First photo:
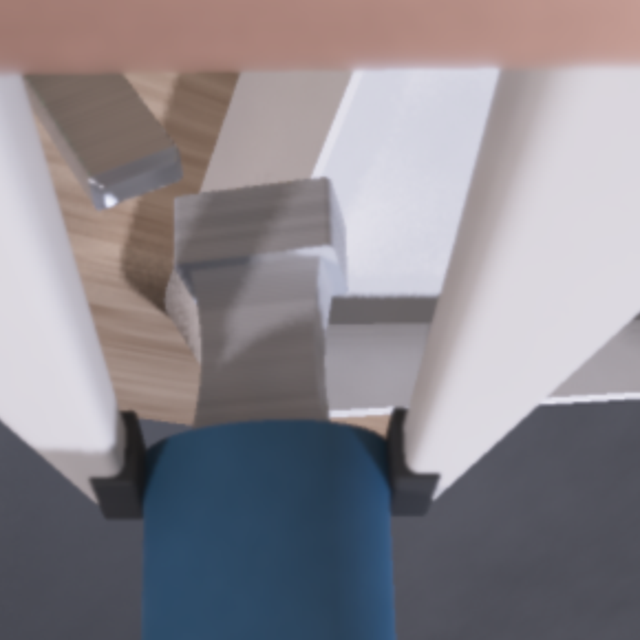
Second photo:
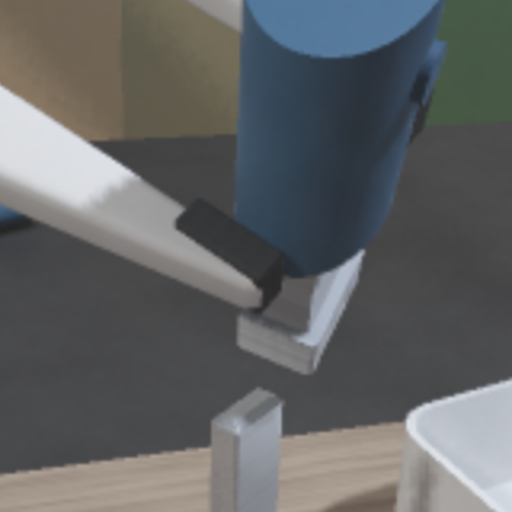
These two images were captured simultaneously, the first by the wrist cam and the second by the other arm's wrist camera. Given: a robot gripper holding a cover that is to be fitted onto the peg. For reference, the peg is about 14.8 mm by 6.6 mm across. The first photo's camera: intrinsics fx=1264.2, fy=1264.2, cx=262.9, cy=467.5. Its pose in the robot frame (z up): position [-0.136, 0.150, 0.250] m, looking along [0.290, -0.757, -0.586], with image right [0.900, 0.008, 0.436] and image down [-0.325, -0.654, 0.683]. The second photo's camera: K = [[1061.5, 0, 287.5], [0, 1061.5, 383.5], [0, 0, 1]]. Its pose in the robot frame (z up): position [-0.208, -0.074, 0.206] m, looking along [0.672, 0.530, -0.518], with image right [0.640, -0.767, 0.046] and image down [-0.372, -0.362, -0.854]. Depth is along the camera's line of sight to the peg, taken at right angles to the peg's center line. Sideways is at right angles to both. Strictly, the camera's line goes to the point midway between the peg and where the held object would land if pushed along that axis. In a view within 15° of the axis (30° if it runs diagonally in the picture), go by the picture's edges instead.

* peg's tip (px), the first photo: (140, 184)
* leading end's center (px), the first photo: (262, 211)
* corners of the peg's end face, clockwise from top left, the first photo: (100, 187), (176, 158), (180, 181), (105, 209)
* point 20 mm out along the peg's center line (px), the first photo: (194, 262)
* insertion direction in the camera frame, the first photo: [-0.44, -0.68, 0.59]
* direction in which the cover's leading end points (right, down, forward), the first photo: [-0.01, -0.94, 0.33]
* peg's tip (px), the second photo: (247, 403)
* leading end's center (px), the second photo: (298, 312)
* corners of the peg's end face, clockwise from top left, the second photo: (217, 414), (257, 386), (276, 393), (236, 422)
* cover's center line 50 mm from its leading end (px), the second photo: (324, 137)
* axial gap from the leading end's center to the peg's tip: 13.8 mm
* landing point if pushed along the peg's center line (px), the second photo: (294, 376)
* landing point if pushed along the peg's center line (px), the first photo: (222, 160)
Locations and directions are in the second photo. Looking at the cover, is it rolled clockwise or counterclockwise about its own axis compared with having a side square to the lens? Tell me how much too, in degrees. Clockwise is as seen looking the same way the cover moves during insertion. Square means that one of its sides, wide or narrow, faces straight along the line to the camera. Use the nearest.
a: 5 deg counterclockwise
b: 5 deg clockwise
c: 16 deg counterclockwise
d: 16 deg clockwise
d
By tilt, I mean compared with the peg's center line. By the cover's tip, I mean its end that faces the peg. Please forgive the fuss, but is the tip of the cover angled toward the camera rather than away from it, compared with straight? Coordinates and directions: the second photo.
No
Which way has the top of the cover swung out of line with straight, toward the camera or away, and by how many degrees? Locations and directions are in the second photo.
Toward the camera, 32°
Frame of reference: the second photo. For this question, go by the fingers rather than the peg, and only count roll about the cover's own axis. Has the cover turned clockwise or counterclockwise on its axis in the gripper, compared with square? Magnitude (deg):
counterclockwise, 12 deg
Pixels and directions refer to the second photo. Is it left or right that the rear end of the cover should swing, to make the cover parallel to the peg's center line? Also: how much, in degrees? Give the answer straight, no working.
left, 2 deg
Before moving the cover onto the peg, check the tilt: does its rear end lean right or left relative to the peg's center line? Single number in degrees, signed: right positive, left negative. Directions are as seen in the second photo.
+2
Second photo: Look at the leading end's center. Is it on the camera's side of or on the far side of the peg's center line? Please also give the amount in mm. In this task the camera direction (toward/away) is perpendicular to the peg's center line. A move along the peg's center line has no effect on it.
far side, 10.6 mm
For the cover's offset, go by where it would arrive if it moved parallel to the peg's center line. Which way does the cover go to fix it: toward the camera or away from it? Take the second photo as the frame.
Toward the camera, 10.6 mm.
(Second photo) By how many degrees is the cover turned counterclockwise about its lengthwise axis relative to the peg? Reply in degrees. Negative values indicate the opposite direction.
+12
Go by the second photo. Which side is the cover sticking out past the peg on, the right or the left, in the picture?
right
